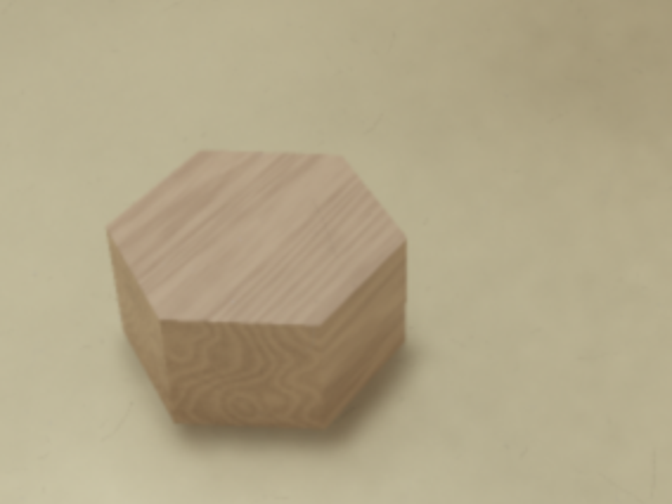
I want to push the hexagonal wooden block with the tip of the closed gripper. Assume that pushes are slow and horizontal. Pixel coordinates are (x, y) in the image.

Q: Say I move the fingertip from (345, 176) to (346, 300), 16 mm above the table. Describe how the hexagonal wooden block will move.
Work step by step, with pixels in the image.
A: In the image, it goes mostly down.
The center of mass is at (260, 285). Projected to the push's height, it's at (261, 296).
The push's line passes right of the center of mass.
Pushing down, right of the center of mass, turns it clockwise.
Answer: It slides, and turns clockwise by about 35° (seen from above).
